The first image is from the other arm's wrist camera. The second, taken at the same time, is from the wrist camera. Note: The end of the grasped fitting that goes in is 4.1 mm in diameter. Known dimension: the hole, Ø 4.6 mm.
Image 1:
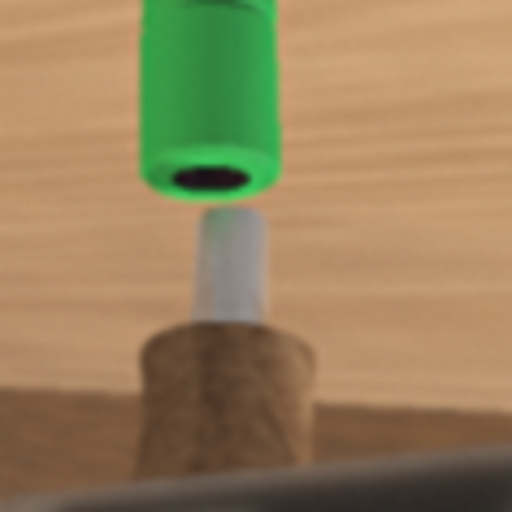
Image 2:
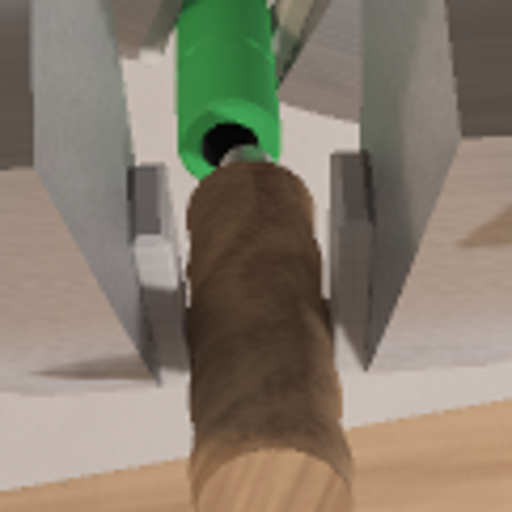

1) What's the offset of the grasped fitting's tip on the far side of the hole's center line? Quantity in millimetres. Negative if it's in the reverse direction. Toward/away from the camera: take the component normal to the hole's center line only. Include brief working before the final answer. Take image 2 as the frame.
Image 2: tip at (247, 168), hole at (230, 147)
Image 1: tip at (233, 222), hole at (210, 179)
Let g be the gap along the axis, d the offset away from image 2's camera, and s the offset to the right in image 2
s ≈ 1.2 mm
In image 2 it looks 1.7 mm out along the axis: 0.56 g + 0.83 d - 0.01 s = 1.7
In image 1 it looks 2.4 mm out along the axis: 0.93 g + 0.34 d - 0.14 s = 2.4
Solving: g = 2.7 mm, d = 0.3 mm
Final answer: 0.3

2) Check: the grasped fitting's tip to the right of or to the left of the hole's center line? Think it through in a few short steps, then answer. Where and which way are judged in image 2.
Tip at (247, 168), hole at (230, 147)
Gap along the axis ≈ 2.6 mm
Pushed straight in, it lands at (245, 148)
Its miss has a component of 15.7 px to the right
Scale that way ≈ 13.01 px/mm
Offset = 15.7 / 13.01 = 1.2 mm
Final answer: Right

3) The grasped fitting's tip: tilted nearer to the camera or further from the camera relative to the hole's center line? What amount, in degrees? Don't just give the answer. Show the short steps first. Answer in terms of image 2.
Tip at (247, 168)
30 mm back along its center line: (264, 388)
If it were straight, that would be at (265, 444)
The difference has a component of 52.0 px nearer to the camera
At about 11.97 px/mm, that's 52.0 / 11.97 = 4.3 mm
Its rear end leans asin(4.3 / 30) = 8° that way, so its tip points further from the camera
Final answer: Further, 8 degrees
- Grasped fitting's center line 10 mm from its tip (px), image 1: (226, 394)
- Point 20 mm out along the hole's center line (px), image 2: (239, 313)
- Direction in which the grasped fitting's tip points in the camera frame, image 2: [-0.05, -0.53, 0.84]
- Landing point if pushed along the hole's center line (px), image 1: (232, 177)
